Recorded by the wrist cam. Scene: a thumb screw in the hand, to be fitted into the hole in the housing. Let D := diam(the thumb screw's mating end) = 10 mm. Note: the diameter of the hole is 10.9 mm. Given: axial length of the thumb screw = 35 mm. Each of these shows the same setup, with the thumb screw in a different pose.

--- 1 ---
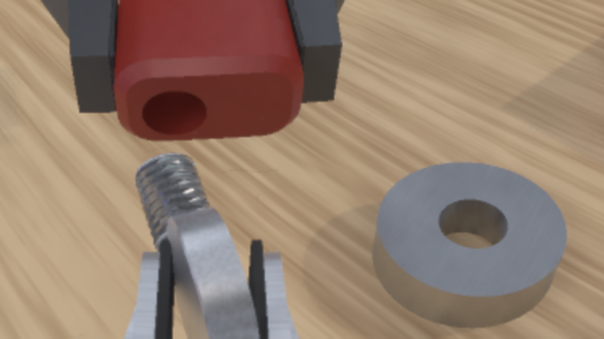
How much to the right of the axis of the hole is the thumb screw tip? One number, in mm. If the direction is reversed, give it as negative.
-2

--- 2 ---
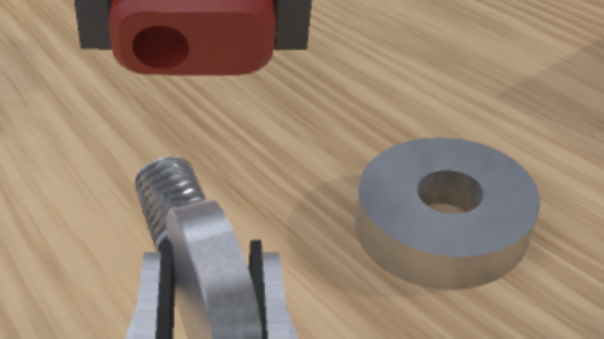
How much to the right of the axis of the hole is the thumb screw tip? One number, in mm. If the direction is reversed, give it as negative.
2

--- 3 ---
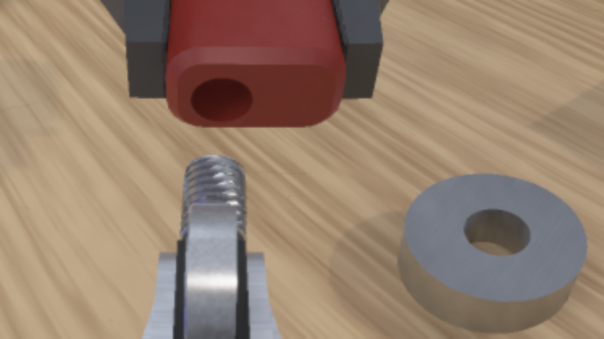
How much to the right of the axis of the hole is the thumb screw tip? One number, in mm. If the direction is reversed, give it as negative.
-1
